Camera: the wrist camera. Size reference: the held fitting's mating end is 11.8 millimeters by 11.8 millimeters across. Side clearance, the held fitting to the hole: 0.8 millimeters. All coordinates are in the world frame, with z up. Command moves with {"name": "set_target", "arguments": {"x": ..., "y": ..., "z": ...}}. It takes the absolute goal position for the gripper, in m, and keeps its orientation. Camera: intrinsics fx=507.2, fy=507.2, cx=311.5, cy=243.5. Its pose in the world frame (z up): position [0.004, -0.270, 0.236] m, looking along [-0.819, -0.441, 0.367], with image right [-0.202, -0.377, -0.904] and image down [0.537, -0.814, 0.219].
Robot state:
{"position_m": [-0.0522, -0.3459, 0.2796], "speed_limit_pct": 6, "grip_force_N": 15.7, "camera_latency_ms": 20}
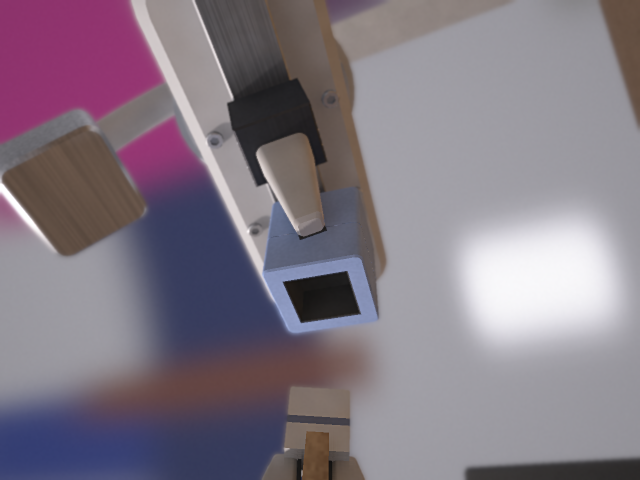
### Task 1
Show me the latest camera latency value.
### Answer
20 ms
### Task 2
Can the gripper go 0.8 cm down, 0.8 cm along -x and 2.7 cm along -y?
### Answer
{"name": "set_target", "arguments": {"x": -0.0602, "y": -0.3729, "z": 0.2716}}
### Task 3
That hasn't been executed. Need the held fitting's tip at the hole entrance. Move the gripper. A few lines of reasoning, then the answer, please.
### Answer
Now at [-0.0522, -0.3459, 0.2796]
Move by [-0.0171, 0.0130, -0.0025]
x: -0.0522 - 0.0171 = -0.0693
y: -0.3459 + 0.0130 = -0.3329
z: 0.2796 - 0.0025 = 0.2771
Answer: {"name": "set_target", "arguments": {"x": -0.0693, "y": -0.3329, "z": 0.2771}}
